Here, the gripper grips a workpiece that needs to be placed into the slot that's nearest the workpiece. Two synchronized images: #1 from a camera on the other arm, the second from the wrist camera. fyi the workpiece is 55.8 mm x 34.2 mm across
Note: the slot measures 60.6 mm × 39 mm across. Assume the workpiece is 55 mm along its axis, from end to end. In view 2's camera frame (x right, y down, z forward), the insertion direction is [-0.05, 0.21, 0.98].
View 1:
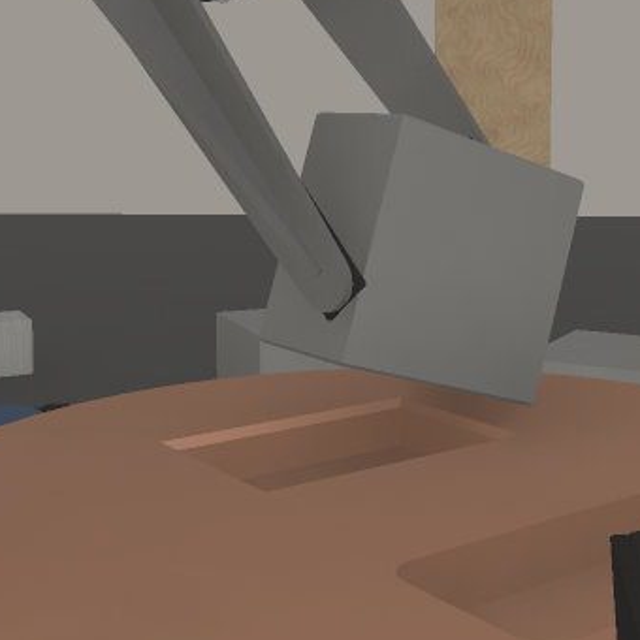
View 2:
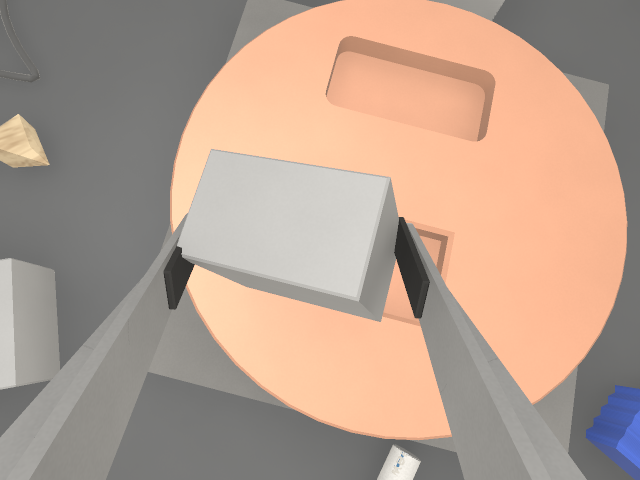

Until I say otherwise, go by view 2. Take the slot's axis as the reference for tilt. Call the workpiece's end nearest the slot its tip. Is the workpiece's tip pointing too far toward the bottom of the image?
Yes

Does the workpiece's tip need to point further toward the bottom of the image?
No

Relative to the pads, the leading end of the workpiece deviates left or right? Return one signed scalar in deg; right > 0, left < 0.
17

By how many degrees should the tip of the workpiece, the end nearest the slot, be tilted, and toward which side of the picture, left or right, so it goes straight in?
17° to the left

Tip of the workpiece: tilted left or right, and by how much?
Right by 17°

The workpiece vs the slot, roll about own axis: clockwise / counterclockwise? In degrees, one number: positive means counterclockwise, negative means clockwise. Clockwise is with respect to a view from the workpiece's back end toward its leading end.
-1

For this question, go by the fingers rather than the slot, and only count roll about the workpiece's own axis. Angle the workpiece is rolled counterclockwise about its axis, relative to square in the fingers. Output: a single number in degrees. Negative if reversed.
-14

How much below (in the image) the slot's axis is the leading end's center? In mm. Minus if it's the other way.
2.2

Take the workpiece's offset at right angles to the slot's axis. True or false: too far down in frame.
True
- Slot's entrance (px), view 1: (342,438)
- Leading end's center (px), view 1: (397,374)
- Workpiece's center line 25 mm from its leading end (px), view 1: (423,268)
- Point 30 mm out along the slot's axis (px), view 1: (342,300)
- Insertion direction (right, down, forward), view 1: [-0.01, 1.00, 0.08]
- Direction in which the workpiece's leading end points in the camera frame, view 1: [-0.23, 0.96, -0.12]
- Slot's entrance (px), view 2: (372,261)
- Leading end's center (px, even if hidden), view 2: (322,261)
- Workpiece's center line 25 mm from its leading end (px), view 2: (305,245)
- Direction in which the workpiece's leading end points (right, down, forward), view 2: [0.24, 0.28, 0.93]
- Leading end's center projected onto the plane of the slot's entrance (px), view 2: (320,265)
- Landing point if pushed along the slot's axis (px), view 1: (397,416)

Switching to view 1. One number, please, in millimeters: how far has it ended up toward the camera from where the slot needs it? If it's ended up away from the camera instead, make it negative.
-17.9 mm

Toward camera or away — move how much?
17.9 mm toward the camera.
